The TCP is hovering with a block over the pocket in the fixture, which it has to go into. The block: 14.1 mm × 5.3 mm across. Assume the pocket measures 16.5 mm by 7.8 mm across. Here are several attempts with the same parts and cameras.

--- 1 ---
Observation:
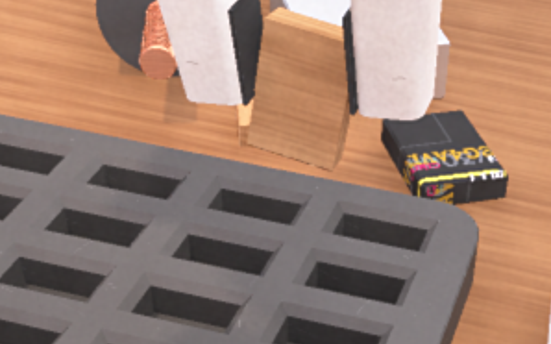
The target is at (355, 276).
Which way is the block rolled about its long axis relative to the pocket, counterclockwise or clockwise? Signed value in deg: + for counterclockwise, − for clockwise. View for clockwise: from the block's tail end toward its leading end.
0.0
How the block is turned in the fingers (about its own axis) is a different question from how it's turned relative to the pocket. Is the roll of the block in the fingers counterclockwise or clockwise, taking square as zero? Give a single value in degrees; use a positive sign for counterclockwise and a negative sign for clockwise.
1.5
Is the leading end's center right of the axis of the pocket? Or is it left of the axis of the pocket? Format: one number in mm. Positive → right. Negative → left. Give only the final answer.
-10
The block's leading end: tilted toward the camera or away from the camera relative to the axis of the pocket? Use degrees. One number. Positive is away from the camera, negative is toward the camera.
-6.2
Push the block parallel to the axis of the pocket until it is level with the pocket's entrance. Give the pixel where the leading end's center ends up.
(296, 274)
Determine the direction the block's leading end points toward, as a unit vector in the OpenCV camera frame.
[-0.22, 0.78, 0.59]

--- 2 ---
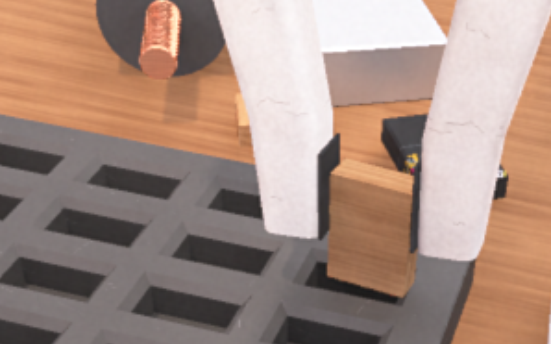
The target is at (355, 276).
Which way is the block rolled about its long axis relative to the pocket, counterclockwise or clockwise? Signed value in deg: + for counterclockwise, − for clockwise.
-6.7
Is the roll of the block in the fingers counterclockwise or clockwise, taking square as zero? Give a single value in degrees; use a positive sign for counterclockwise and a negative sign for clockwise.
-6.8
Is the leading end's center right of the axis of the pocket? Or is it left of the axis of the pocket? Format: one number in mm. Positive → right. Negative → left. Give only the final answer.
3
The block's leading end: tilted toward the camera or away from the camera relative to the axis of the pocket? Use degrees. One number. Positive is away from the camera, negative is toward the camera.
-3.1
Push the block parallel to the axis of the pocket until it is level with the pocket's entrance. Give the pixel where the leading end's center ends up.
(370, 282)
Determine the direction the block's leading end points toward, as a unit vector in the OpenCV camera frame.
[-0.07, 0.76, 0.65]

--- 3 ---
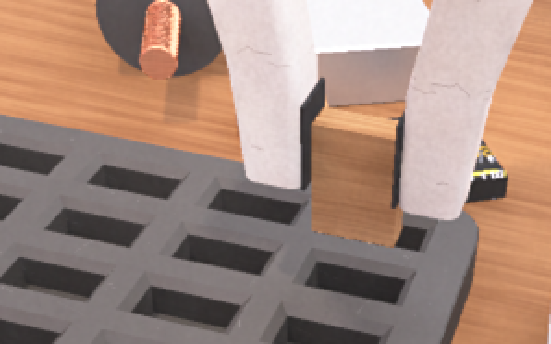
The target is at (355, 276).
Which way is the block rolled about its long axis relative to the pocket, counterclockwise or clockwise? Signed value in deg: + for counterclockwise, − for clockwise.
0.0
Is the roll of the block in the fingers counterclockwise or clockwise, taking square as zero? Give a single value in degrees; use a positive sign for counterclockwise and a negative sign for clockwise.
0.0
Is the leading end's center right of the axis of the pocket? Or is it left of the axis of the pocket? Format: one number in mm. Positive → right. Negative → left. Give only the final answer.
0
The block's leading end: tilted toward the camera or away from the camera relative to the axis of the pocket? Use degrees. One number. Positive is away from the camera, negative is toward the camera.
0.0
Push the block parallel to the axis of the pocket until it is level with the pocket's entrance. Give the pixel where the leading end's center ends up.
(355, 276)
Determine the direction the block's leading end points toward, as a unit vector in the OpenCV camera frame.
[-0.06, 0.72, 0.69]

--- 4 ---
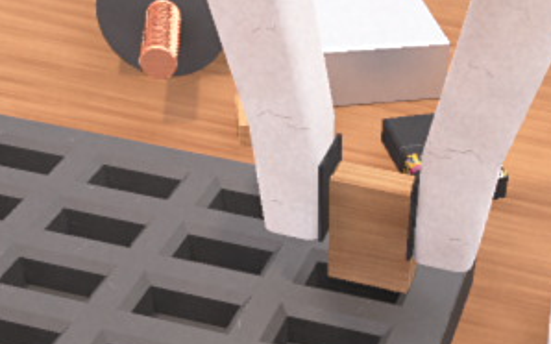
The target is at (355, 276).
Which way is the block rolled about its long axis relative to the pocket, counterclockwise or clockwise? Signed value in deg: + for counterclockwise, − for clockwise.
0.0
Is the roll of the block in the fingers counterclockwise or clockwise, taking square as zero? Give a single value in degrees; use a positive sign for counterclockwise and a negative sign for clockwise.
0.0
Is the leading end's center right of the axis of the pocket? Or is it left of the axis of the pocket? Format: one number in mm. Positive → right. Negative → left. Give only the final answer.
3
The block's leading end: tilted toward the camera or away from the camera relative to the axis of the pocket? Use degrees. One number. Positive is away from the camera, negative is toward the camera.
2.2
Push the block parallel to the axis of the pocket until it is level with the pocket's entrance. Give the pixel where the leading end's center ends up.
(371, 278)
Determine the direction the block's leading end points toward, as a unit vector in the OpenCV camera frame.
[-0.06, 0.69, 0.72]
